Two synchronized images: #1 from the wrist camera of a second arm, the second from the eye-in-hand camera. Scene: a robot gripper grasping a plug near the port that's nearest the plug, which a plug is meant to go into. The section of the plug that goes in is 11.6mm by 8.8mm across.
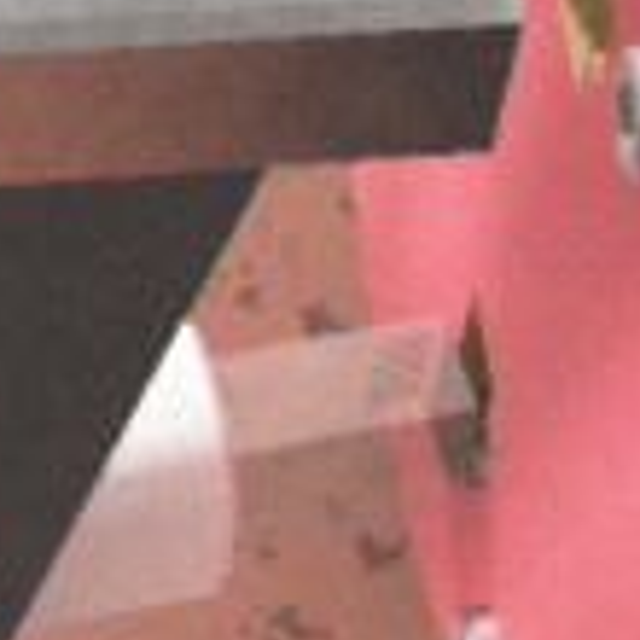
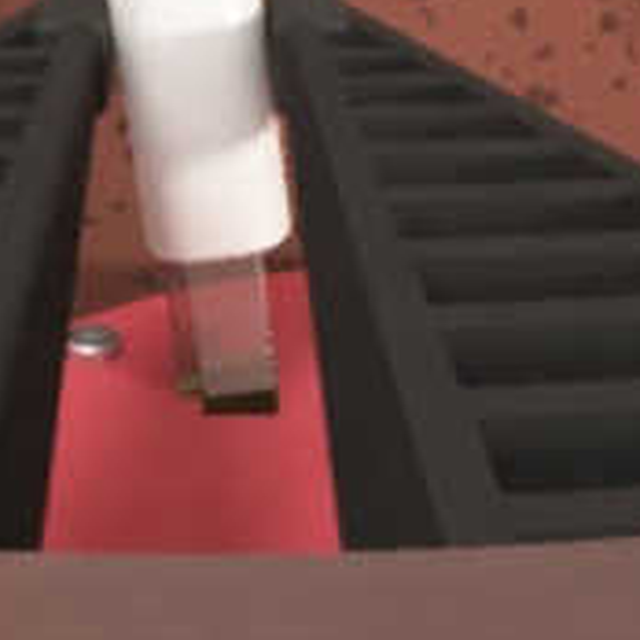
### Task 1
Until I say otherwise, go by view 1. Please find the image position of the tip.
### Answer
(451, 408)
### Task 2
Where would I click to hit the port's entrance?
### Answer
(470, 390)
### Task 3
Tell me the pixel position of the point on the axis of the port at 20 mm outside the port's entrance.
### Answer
(134, 413)
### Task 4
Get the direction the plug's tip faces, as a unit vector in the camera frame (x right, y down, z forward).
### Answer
[0.98, -0.19, 0.12]
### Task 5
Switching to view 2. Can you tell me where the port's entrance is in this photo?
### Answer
(239, 383)
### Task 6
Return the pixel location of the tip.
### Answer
(239, 365)
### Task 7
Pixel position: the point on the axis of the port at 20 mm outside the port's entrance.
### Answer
(242, 190)
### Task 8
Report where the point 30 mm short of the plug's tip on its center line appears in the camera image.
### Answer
(196, 71)
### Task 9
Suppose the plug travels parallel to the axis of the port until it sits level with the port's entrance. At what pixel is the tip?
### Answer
(239, 373)
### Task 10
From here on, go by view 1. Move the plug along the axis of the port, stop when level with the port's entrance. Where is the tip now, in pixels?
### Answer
(465, 407)
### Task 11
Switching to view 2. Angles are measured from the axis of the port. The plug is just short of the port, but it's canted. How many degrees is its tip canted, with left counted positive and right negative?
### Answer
-8°
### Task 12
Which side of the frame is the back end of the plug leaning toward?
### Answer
Left
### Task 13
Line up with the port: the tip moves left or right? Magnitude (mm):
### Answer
right, 0.1 mm
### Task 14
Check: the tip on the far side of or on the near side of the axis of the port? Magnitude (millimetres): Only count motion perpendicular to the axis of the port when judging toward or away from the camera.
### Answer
far side, 2.0 mm
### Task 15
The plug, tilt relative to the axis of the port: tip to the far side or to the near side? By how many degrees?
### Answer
0°
